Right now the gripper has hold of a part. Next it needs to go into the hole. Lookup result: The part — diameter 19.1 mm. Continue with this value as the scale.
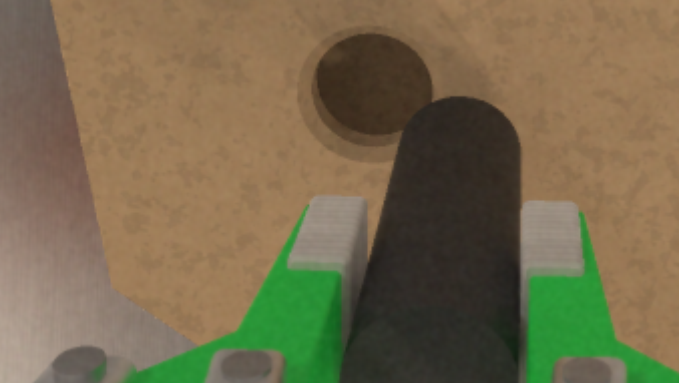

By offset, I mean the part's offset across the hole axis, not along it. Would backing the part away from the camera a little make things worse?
Yes
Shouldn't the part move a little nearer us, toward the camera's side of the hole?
Yes
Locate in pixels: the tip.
(459, 153)
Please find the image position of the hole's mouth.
(370, 95)
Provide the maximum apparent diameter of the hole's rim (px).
123
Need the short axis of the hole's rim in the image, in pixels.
113
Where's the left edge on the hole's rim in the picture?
(310, 81)
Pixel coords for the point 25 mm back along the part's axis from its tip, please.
(449, 229)
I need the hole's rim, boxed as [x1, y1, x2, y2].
[309, 37, 431, 151]
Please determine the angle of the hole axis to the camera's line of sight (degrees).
22.4
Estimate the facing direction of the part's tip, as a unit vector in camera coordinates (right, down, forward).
[-0.01, -0.25, 0.97]
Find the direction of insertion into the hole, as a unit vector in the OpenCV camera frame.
[-0.01, -0.25, 0.97]
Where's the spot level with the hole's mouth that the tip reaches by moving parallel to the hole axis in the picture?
(462, 131)
